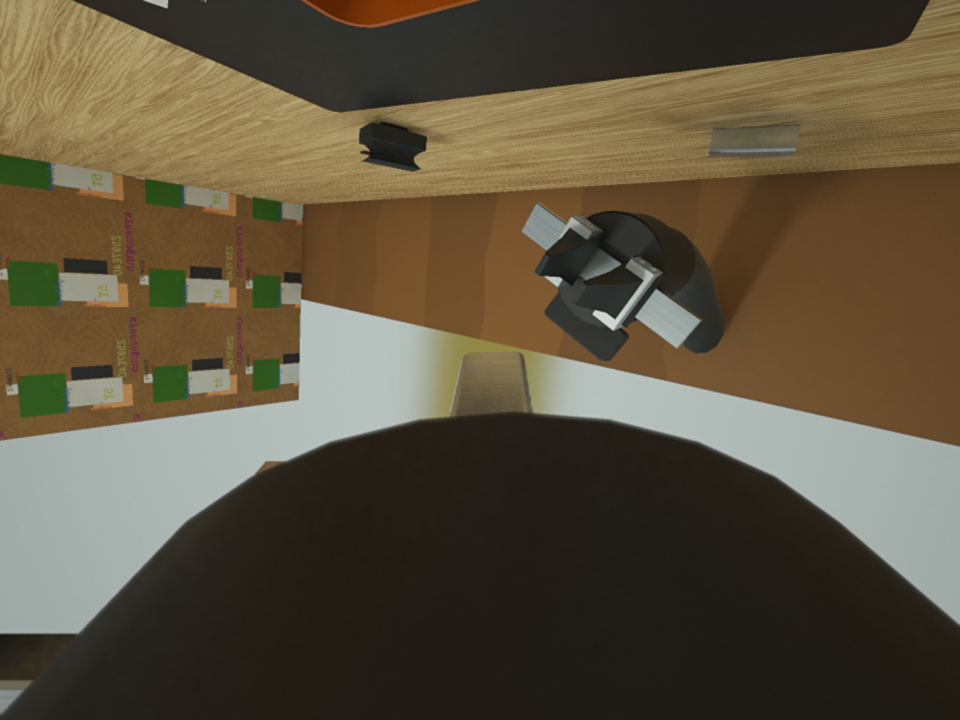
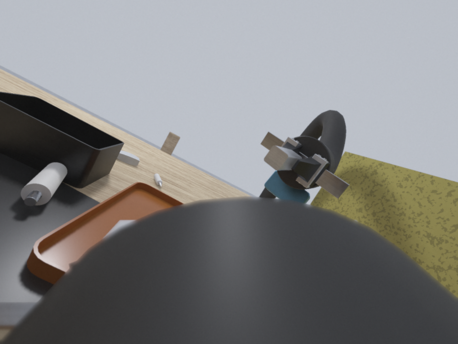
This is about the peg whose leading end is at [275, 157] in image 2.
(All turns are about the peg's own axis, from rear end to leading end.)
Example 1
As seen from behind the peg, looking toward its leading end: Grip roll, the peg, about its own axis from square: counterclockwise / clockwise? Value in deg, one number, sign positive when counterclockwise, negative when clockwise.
2
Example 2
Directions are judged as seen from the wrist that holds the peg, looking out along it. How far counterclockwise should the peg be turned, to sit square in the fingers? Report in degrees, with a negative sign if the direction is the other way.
-2
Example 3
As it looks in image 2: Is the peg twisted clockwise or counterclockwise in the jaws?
Clockwise
